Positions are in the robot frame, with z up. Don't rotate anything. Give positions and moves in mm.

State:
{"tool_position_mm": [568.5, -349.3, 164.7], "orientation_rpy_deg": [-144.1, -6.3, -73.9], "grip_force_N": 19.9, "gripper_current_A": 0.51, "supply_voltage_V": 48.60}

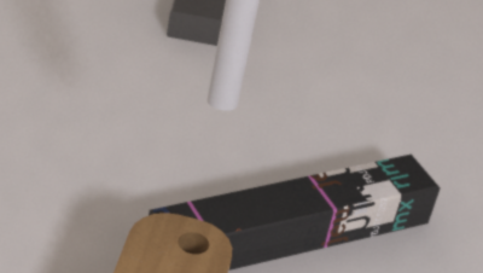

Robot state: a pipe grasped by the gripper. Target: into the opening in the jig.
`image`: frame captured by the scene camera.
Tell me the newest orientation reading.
[-144.1, -6.3, -73.9]

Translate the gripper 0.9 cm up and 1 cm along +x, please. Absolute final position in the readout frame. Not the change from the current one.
[578.5, -349.3, 173.7]

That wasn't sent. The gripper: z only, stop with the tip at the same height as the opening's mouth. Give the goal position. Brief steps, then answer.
Now at [568.5, -349.3, 164.7]
Move by [0.0, 0.0, -47.1]
x: 568.5 + 0.0 = 568.5
y: -349.3 + 0.0 = -349.3
z: 164.7 - 47.1 = 117.6
So: [568.5, -349.3, 117.6]
